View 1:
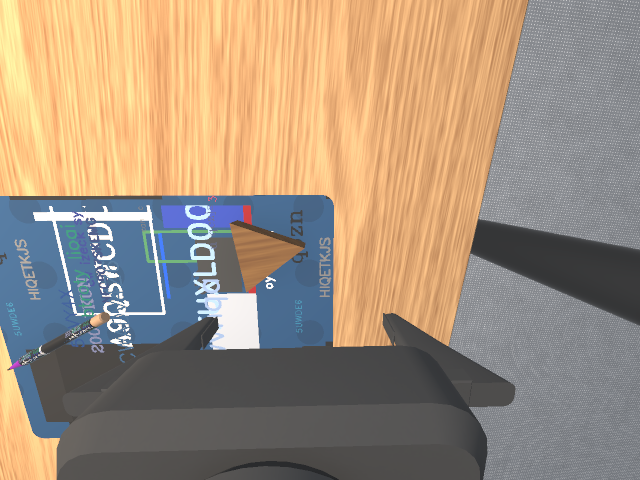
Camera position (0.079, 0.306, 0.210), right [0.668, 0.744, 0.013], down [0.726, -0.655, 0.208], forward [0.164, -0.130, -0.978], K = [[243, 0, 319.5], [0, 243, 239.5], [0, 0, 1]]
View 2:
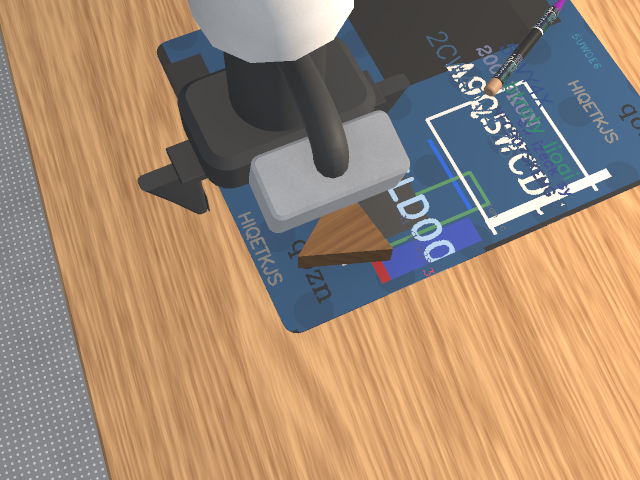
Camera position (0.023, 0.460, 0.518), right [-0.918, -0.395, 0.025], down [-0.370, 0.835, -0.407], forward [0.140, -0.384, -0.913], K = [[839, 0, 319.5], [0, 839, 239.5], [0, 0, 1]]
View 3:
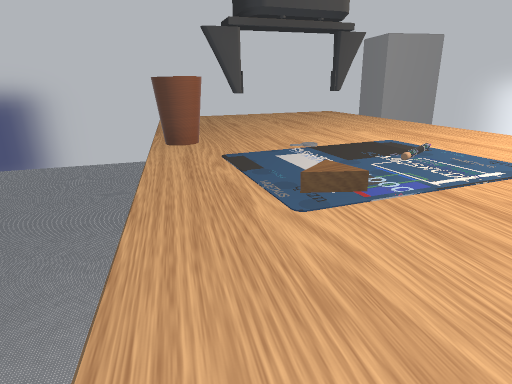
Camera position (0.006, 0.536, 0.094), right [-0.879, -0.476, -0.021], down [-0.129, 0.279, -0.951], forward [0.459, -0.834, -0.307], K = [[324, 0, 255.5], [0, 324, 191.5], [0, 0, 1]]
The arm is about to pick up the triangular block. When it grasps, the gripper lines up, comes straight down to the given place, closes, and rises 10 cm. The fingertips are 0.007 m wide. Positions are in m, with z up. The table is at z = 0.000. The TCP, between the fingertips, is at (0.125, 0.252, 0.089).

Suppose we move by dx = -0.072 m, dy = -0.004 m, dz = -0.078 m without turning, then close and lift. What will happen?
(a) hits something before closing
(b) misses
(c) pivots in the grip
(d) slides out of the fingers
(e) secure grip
b
